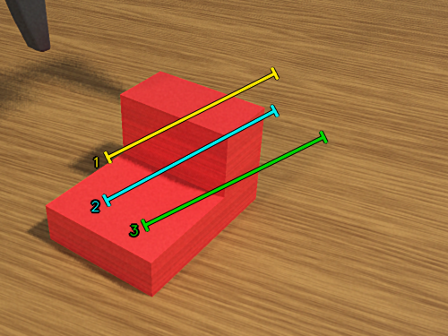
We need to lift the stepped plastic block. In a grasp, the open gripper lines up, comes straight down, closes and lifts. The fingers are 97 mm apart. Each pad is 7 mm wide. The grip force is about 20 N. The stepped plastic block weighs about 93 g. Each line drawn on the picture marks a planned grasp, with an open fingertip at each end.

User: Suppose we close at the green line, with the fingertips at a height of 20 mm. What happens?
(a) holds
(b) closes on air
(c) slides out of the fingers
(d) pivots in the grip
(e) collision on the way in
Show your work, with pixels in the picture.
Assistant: Open fingertips: (145, 225) and (323, 137)
Way in: clear.
The fingers overlap it by 25 mm from their tips.
They meet a corner or a slope.
That's too steep for friction to hold.
Answer: c
